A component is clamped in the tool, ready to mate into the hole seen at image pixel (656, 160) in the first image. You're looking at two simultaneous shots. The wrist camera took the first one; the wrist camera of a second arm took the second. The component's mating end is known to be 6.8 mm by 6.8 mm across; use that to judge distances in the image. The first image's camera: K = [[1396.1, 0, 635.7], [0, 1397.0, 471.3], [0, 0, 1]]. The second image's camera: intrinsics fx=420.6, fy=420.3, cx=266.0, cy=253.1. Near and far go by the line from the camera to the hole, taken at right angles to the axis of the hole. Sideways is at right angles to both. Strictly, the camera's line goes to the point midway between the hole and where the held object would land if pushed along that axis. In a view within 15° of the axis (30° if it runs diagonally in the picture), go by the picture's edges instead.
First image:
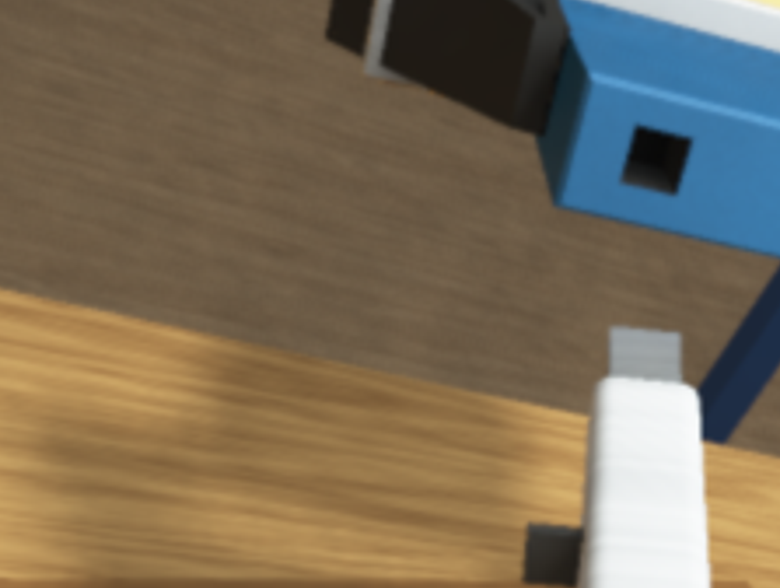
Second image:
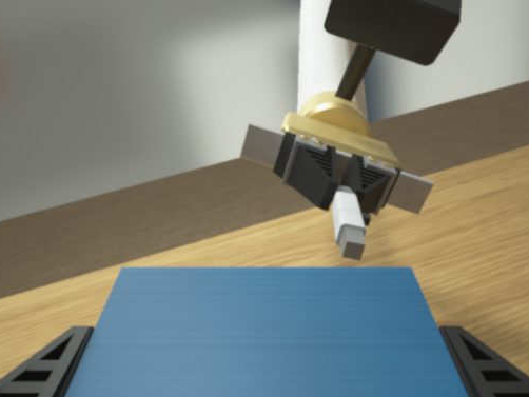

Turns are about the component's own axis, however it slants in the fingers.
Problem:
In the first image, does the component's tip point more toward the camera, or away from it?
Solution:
Away
